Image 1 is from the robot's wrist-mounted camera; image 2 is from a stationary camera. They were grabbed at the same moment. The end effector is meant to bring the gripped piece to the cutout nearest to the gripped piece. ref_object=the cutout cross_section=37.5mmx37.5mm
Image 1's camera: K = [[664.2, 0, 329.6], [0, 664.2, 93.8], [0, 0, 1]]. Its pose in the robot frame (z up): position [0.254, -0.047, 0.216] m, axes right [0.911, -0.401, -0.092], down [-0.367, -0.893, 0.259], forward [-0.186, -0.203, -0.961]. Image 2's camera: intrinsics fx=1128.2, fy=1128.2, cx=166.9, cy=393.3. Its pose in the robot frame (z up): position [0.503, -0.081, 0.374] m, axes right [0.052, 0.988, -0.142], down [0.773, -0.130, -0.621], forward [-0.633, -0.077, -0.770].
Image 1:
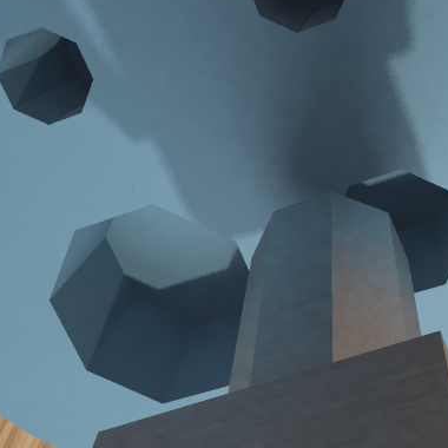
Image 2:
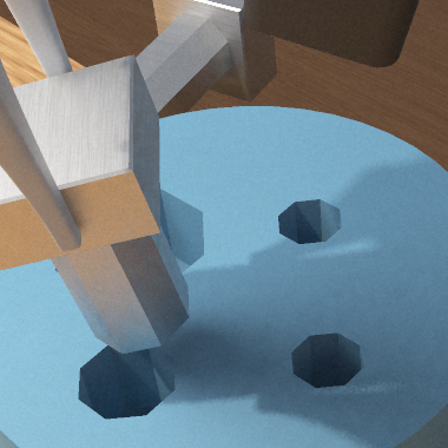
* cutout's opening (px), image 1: [397, 235]
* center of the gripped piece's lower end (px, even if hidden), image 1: [330, 256]
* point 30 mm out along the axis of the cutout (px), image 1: [398, 293]
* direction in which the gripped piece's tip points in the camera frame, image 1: [0.00, -0.39, 0.92]
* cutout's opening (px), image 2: [126, 379]
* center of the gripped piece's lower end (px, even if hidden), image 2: [142, 314]
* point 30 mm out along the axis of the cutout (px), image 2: [112, 327]
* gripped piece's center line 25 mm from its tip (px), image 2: [121, 271]
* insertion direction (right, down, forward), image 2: [0.14, 0.62, 0.77]
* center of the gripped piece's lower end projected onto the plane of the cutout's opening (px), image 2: [150, 347]
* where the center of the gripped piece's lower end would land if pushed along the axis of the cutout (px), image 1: [336, 222]

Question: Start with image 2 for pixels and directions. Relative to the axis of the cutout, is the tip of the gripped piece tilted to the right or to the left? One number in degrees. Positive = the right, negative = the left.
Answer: 10

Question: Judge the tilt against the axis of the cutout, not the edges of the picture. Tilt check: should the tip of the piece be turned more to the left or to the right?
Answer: left

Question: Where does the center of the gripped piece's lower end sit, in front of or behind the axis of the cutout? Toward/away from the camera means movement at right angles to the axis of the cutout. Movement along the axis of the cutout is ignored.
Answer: behind

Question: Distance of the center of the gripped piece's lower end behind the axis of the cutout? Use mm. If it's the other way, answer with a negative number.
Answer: 13

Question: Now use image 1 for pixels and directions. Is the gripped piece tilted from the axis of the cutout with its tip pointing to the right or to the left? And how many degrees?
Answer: 6° left

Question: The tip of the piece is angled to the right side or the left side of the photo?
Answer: It is angled to the left side.
